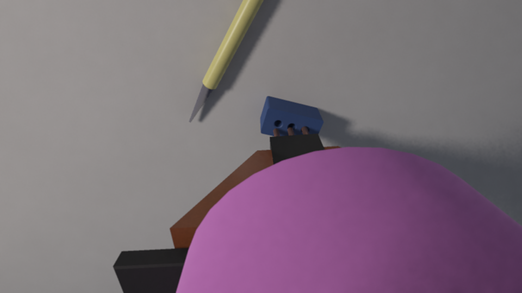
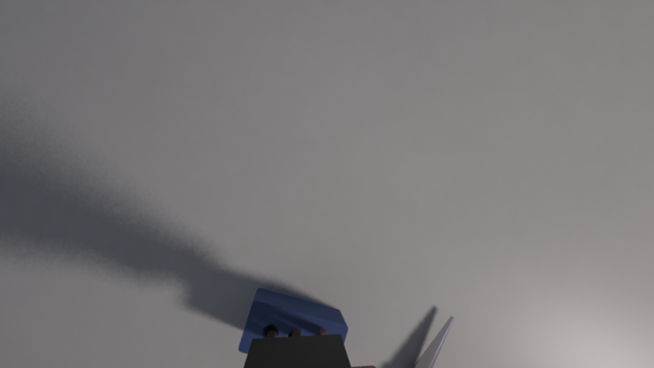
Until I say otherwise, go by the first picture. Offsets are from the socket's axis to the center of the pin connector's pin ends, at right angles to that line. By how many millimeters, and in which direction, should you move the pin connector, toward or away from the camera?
1.2 mm toward the camera
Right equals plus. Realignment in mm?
1.2 mm
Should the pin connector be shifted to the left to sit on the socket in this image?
No
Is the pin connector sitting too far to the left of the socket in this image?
Yes
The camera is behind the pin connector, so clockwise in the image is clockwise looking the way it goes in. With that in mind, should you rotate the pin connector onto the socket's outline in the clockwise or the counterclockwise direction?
Rotate it in the clockwise direction.
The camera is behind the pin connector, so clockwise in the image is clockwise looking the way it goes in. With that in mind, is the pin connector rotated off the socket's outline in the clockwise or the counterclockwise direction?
It's rotated off in the counterclockwise direction.
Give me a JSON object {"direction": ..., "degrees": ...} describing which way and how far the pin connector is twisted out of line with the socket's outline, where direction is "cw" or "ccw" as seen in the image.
{"direction": "ccw", "degrees": 18}
